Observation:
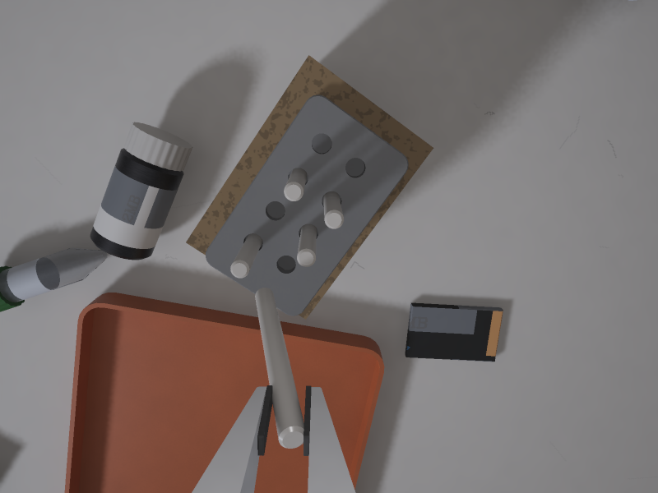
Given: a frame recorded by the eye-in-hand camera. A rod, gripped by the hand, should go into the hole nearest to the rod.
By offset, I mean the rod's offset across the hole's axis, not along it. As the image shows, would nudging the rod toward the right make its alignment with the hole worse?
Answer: No

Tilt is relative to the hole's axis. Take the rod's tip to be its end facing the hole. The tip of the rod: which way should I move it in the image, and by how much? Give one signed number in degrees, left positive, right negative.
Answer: -12.9°

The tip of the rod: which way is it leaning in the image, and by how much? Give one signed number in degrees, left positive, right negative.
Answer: 12.9°

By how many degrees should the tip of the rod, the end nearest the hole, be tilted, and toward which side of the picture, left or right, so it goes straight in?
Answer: 12.9° to the right

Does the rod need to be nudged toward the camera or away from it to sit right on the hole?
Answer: Toward it

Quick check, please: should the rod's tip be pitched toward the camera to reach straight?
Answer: No
